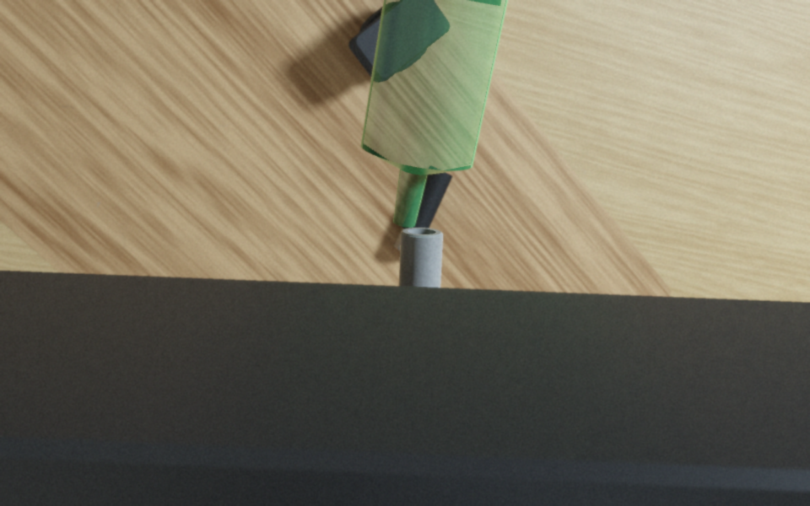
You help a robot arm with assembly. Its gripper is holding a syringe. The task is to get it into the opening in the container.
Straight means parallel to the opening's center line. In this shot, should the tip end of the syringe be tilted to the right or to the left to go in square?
It should be tilted to the right.
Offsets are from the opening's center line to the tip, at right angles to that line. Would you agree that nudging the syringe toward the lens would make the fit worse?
Yes
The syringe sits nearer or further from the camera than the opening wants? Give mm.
Nearer, 4.6 mm.
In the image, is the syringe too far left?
Yes
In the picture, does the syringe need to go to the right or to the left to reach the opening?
It needs to go to the right.
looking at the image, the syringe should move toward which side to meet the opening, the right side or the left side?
the right side
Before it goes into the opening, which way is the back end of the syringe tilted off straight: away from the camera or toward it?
The back end is tilted 6° toward the camera.
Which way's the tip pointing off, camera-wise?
Away from the camera.
